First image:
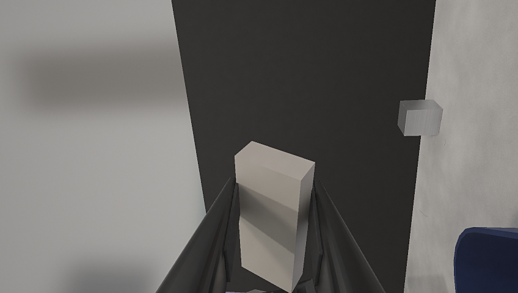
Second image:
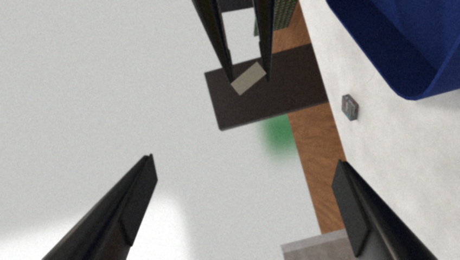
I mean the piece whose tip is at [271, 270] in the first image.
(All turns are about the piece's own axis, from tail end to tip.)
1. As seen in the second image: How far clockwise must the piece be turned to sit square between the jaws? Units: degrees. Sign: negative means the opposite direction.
+29
